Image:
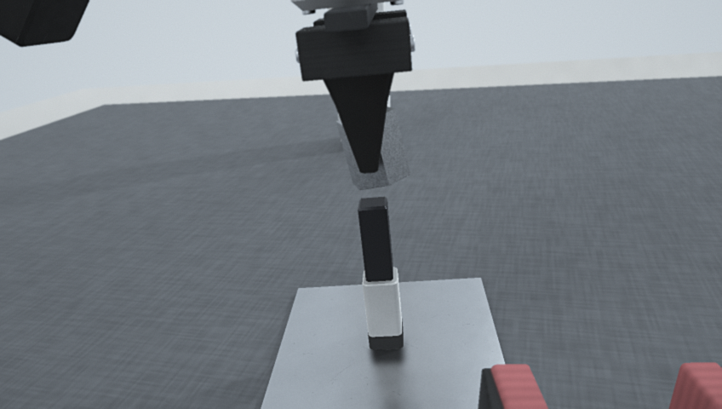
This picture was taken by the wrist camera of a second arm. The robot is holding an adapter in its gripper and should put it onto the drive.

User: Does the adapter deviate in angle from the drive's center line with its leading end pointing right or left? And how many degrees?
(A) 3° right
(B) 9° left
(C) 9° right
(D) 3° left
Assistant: C

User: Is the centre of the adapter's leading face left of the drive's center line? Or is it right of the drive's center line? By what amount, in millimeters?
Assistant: right, 4.8 mm

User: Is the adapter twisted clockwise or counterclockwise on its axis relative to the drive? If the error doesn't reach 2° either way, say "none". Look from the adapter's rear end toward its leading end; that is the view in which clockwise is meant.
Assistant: counterclockwise

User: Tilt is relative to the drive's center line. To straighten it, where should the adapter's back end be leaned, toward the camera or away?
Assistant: It should be leaned toward the camera.

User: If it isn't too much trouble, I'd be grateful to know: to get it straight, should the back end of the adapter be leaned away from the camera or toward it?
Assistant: Toward
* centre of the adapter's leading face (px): (381, 179)
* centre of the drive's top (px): (372, 201)
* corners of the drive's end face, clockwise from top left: (361, 198), (384, 196), (384, 205), (359, 207)
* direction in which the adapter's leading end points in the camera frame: [0.25, 0.92, 0.30]
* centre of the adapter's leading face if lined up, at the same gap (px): (370, 179)
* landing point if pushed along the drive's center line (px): (383, 201)
